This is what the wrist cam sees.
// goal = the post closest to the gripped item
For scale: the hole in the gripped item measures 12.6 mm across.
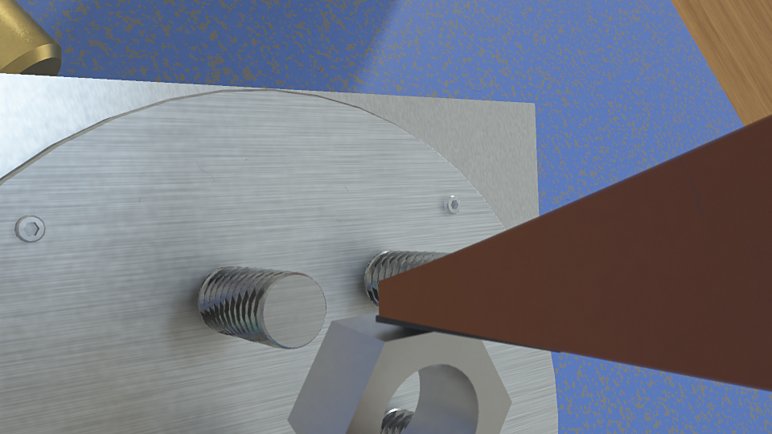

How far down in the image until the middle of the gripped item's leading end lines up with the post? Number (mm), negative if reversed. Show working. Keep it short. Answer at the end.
Leading end at [374, 396], post at [295, 311]
Gap along the axis ≈ 31.7 mm
Pushed straight on, it lands at [241, 358]
Its miss has a component of 57.8 px down in the image
Scale that way ≈ 6.93 px/mm
Offset = 57.8 / 6.93 = 8.3 mm
Answer: -8.3
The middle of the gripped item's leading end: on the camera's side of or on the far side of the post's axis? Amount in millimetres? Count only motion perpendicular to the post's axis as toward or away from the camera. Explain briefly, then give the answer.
Leading end at [374, 396], post at [295, 311]
Gap along the axis ≈ 31.7 mm
Pushed straight on, it lands at [241, 358]
Its miss has a component of 41.6 px towards the camera
Scale that way ≈ 5.93 px/mm
Offset = 41.6 / 5.93 = 7.0 mm
Answer: 7.0 mm to the camera's side
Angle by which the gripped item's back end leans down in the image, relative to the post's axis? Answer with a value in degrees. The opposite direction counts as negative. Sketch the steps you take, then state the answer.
Leading end at [374, 396]
10 mm back along its center line: [430, 424]
If it were straight, that would be at [434, 414]
The difference has a component of 11.3 px down in the image
At about 10.14 px/mm, that's 11.3 / 10.14 = 1.1 mm
Its back end leans asin(1.1 / 10) = 6° that way, so its leading end points up in the image
Answer: 6
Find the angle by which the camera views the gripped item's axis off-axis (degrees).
39
